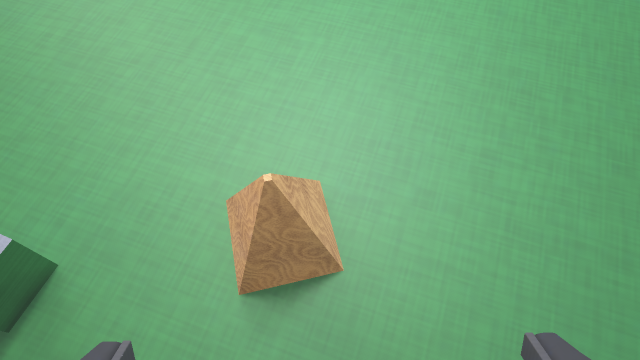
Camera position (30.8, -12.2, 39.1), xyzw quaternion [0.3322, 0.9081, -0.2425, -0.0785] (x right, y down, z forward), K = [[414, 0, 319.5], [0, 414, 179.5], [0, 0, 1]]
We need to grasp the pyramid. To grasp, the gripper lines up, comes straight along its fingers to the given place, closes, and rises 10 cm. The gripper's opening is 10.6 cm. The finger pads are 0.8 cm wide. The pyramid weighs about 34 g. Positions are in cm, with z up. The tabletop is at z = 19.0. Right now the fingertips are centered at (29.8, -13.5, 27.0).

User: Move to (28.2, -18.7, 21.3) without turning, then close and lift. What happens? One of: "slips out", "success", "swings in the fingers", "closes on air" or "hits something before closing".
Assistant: slips out

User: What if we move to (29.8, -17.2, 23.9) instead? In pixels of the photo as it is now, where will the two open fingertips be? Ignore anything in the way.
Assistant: (120, 279) and (405, 273)

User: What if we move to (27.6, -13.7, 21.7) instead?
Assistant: (233, 325) and (497, 320)
